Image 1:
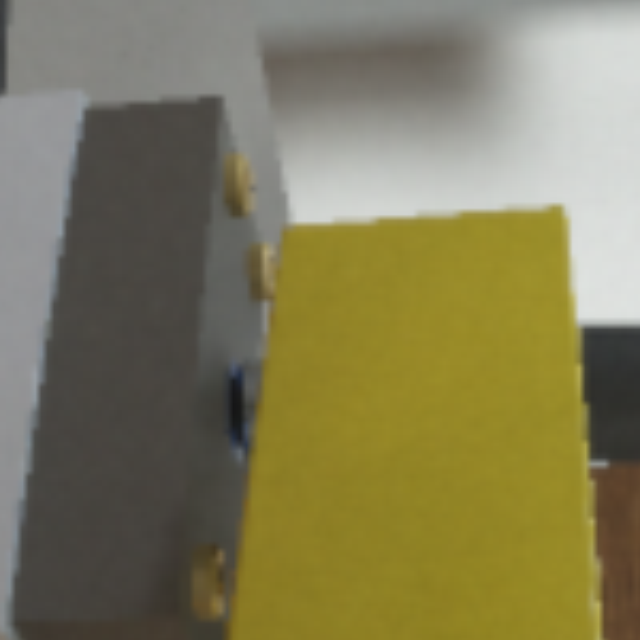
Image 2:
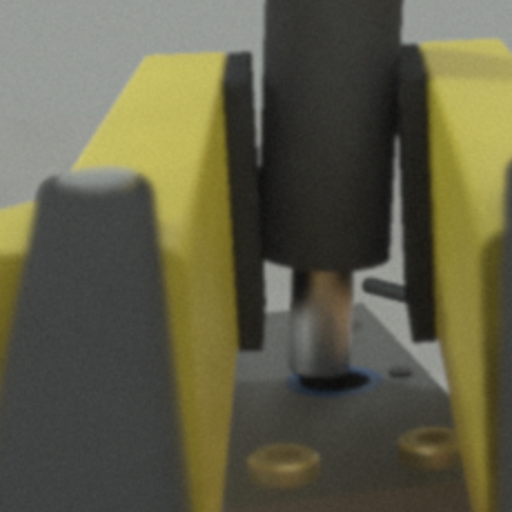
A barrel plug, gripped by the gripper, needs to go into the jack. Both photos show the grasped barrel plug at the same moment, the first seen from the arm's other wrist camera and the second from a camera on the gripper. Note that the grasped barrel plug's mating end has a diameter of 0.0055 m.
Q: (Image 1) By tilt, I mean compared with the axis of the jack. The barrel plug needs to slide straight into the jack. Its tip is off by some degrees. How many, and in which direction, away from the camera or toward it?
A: 3 degrees, toward the camera.
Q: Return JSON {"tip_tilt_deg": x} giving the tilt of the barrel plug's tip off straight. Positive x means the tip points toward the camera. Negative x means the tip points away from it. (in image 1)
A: {"tip_tilt_deg": 3}
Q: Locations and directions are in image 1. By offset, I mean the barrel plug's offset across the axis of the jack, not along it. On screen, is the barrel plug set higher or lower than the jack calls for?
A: higher
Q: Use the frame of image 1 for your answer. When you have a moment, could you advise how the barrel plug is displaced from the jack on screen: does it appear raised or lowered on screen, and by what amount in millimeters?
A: Raised, 2 mm
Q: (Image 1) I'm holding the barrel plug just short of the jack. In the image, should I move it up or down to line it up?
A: down
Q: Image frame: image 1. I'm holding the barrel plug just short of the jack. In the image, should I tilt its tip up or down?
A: Down
